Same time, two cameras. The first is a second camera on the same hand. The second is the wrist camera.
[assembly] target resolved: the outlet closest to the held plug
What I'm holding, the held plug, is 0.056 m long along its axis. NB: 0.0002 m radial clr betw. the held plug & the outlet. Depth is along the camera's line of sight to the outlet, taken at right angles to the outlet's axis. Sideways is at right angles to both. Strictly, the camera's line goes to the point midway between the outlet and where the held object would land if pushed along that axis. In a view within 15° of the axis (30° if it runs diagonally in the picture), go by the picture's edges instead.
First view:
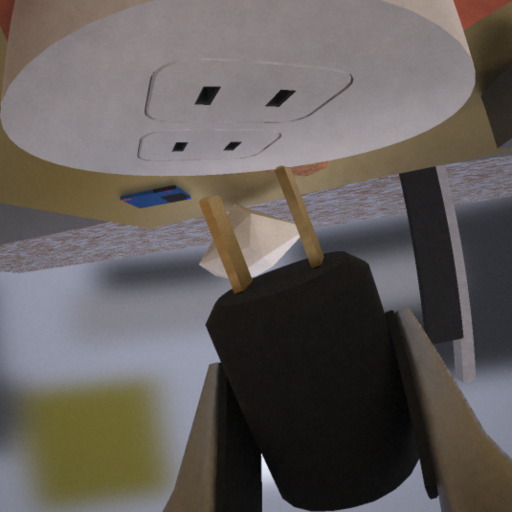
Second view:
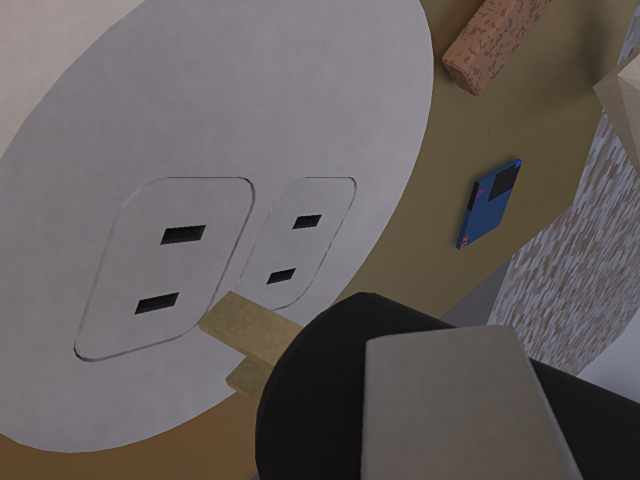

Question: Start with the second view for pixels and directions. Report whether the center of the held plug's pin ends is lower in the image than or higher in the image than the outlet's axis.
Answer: Lower
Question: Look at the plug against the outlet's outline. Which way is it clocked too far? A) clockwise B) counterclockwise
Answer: B
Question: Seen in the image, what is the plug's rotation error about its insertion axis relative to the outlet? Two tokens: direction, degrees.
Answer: anticlockwise 35
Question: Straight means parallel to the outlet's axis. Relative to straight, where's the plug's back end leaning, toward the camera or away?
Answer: It's leaning toward the camera.
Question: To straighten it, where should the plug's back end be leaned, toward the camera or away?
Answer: It should be leaned away from the camera.
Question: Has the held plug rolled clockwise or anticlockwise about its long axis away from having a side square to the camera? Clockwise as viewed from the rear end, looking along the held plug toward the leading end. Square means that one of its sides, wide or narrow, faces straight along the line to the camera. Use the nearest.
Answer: Clockwise
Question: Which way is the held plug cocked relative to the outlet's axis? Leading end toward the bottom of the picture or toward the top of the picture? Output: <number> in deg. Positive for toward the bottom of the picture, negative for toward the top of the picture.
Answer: +12
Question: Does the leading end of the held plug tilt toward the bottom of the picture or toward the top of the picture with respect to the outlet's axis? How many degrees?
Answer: 12° down
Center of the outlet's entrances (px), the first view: (244, 97)
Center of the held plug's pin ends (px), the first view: (244, 182)
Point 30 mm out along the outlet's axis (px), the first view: (262, 280)
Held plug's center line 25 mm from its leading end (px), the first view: (300, 328)
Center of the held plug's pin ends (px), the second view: (227, 338)
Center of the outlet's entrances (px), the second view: (170, 269)
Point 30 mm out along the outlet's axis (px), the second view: (309, 406)
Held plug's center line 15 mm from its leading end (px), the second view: (310, 385)
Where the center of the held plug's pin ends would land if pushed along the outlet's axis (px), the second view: (166, 277)
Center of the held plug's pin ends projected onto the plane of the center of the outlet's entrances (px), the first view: (236, 96)
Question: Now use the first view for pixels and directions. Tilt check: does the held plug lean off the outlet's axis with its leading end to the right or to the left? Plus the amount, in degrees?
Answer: 16° left
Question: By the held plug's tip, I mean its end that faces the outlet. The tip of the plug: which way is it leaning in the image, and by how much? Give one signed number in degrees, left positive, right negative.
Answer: 16°
